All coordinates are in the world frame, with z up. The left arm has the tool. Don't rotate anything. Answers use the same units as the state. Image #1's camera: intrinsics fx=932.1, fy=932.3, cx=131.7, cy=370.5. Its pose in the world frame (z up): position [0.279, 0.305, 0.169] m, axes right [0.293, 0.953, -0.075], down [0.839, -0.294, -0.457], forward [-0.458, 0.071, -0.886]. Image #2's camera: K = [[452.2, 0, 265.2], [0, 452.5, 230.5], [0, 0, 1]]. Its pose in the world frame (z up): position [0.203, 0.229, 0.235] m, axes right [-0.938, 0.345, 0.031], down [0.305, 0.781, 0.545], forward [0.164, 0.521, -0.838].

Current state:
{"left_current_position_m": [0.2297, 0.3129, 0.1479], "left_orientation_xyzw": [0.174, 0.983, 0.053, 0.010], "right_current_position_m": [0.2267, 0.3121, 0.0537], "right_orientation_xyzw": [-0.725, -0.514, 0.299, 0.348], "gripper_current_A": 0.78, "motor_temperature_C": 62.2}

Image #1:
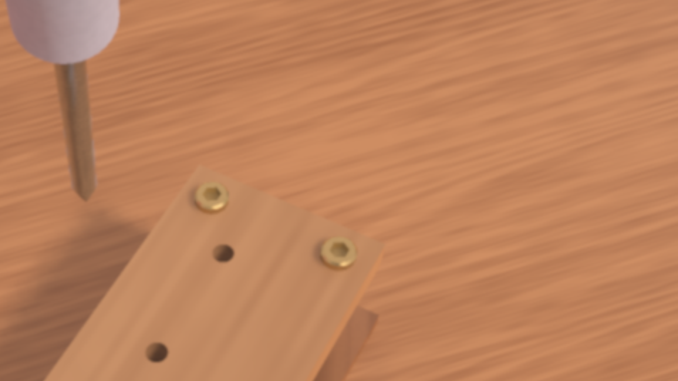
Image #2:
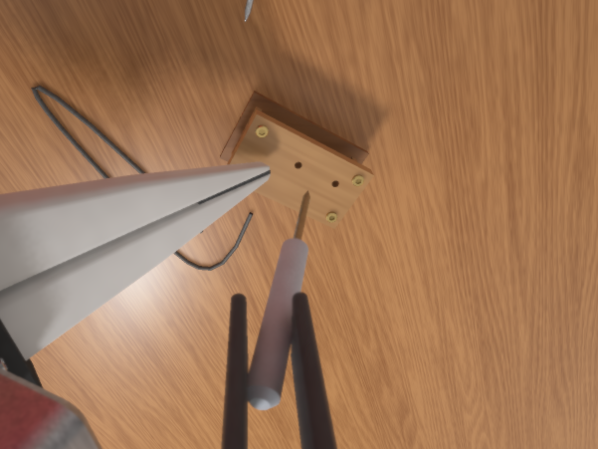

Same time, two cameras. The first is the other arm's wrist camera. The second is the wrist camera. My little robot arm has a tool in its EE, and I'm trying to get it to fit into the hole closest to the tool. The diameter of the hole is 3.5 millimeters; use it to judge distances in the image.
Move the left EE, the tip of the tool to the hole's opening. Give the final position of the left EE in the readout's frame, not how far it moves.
[0.2320, 0.3188, 0.1110]
